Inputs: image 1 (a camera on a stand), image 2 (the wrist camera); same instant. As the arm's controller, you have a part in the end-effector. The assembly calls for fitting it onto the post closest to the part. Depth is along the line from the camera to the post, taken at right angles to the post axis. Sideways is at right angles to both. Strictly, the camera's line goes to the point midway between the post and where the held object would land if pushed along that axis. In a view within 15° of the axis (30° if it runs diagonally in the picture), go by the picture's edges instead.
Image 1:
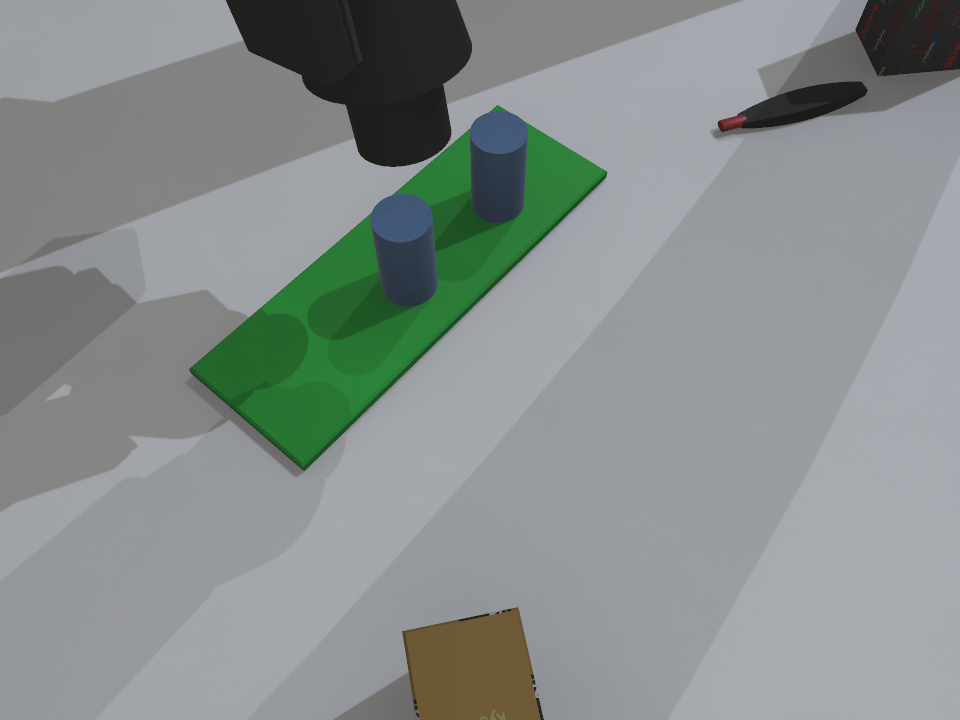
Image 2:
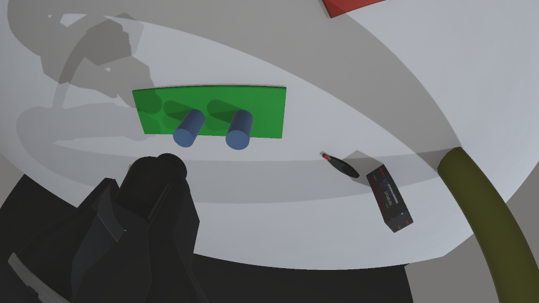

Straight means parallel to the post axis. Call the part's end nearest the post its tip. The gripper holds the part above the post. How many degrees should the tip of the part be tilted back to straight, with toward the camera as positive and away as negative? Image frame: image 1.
-14°

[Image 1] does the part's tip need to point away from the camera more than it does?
yes

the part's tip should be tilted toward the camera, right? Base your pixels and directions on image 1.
no

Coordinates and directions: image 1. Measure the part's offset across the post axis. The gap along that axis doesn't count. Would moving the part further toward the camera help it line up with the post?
No

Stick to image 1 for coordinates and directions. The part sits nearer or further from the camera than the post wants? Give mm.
Nearer, 0.9 mm.

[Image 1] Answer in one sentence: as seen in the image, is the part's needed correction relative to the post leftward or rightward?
Its needed correction is leftward.

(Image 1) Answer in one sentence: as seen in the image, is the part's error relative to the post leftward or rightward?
Its error is rightward.

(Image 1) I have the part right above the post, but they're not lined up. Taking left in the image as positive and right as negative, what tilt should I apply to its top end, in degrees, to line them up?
-5°
